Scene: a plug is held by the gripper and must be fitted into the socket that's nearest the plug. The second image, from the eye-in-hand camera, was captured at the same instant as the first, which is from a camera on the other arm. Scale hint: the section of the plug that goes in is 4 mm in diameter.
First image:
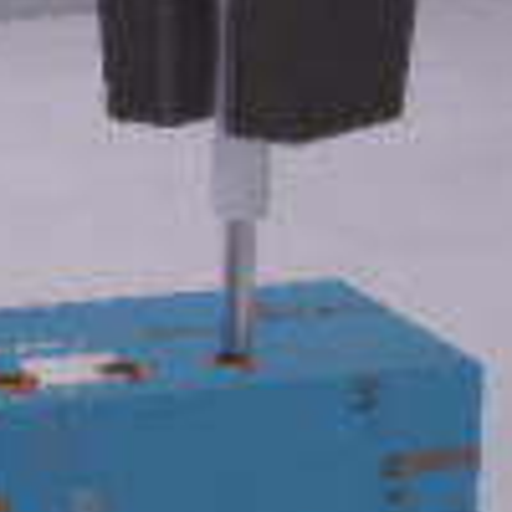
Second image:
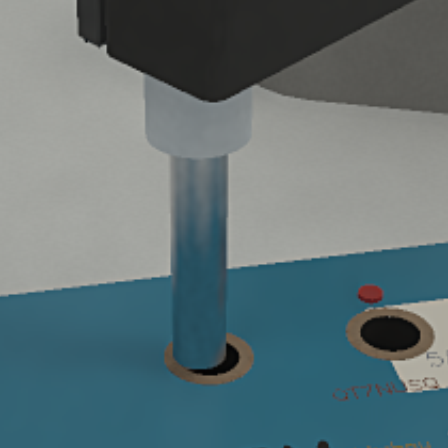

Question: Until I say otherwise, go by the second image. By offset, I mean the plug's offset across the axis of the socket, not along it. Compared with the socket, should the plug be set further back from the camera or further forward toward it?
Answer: Further back
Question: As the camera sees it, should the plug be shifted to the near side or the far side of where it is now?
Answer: the far side
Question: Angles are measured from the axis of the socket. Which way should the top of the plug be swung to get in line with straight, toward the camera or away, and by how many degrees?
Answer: Toward the camera, 2.1°
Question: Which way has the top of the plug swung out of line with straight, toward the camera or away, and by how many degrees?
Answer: Away from the camera, 2.1°
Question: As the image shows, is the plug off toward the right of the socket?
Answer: No
